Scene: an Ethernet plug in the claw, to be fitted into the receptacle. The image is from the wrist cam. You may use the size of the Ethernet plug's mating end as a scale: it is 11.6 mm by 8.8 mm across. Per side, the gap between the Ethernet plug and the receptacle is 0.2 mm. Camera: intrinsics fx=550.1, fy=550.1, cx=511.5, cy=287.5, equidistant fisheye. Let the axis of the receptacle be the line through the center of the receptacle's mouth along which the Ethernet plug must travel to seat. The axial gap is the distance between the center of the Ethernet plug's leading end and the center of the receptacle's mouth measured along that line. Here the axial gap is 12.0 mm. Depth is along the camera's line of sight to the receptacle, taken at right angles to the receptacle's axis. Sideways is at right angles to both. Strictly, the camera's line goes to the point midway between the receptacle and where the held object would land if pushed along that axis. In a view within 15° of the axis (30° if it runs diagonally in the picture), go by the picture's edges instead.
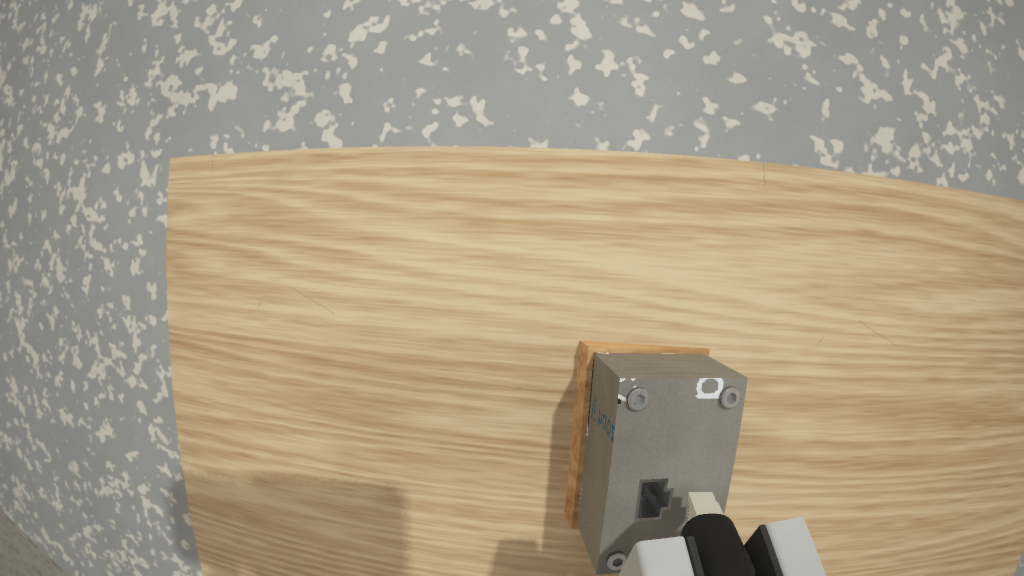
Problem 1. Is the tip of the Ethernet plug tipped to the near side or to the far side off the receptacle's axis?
far side

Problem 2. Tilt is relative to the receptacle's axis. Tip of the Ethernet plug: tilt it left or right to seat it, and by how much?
Left by 9°
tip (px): (697, 510)
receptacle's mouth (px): (651, 500)
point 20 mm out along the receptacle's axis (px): (674, 534)
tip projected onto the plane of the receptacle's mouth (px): (682, 491)
